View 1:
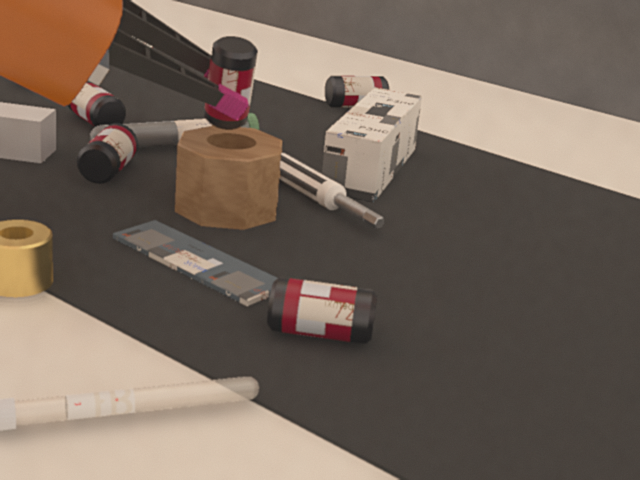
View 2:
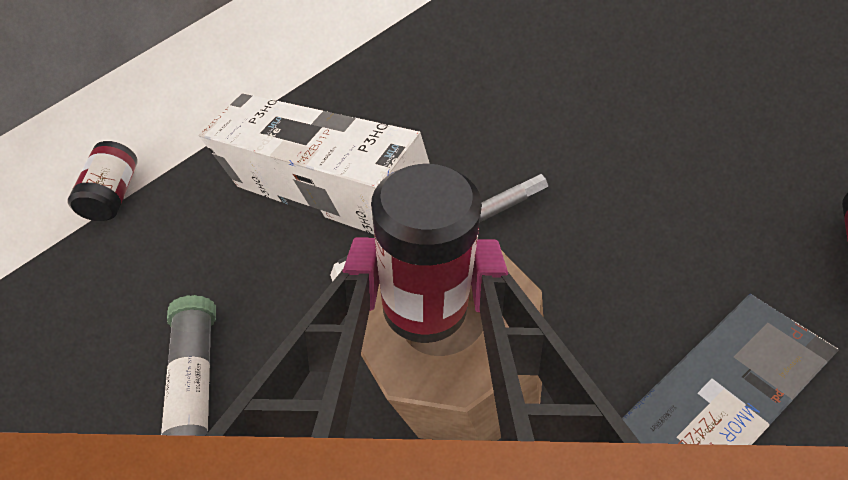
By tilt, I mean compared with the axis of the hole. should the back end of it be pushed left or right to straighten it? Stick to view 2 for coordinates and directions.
left
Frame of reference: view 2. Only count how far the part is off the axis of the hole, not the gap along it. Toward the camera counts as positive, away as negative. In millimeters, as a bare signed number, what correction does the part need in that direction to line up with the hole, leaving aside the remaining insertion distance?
-2.2
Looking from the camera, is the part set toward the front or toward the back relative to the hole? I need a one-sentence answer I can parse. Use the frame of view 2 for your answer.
It is set toward the front.
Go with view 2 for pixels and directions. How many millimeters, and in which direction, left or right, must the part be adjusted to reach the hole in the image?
4.0 mm, right
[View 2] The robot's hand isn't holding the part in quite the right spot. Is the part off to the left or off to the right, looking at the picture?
It's off to the left.
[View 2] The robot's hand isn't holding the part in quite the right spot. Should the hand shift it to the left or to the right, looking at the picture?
It should shift it to the right.
